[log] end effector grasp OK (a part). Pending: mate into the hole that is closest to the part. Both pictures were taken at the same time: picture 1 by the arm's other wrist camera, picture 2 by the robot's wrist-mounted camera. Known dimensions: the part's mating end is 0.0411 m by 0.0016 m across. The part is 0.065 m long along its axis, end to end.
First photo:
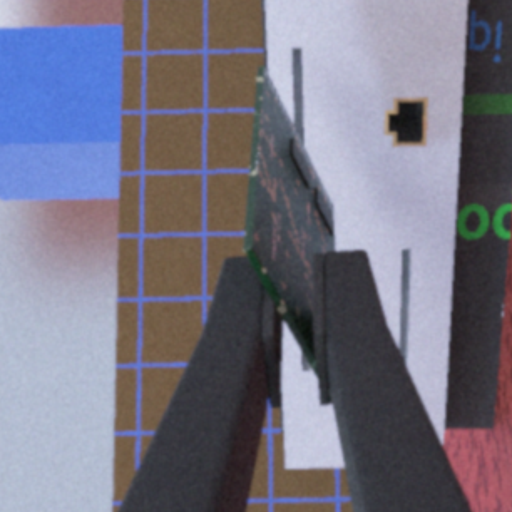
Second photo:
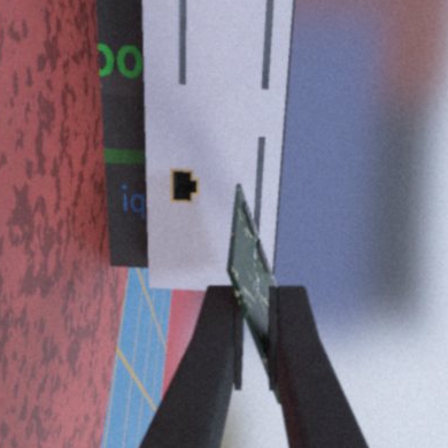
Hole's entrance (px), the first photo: (299, 124)
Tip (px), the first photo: (297, 139)
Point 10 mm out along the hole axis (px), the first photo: (298, 141)
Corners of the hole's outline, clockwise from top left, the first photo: (291, 47), (301, 47), (305, 195), (296, 196)
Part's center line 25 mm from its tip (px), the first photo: (297, 201)
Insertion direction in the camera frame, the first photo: [0.00, -0.44, 0.90]
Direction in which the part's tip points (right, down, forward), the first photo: [-0.01, -0.52, 0.85]
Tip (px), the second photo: (257, 237)
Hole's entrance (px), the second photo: (258, 190)
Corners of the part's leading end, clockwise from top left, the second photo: (236, 184), (240, 183), (277, 286), (273, 287)
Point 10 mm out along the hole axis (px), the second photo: (258, 201)
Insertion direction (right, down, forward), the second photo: [0.00, -0.44, 0.90]
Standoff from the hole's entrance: 23.3 mm
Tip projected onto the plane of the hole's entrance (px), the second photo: (257, 207)
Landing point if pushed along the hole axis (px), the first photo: (297, 98)

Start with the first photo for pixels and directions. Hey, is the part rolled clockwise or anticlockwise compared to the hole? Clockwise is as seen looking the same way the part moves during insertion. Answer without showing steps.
Anticlockwise

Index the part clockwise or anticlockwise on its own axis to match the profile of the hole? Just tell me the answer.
Clockwise

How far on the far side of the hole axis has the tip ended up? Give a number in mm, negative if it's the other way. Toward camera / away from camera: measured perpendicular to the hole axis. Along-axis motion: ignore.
-7.2

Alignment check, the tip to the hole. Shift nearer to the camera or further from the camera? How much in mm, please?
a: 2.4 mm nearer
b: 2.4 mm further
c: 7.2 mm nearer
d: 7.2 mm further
d

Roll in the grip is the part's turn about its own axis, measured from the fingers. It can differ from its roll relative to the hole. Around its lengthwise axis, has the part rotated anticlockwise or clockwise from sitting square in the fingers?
Anticlockwise

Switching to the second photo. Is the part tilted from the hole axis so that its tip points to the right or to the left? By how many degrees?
0°
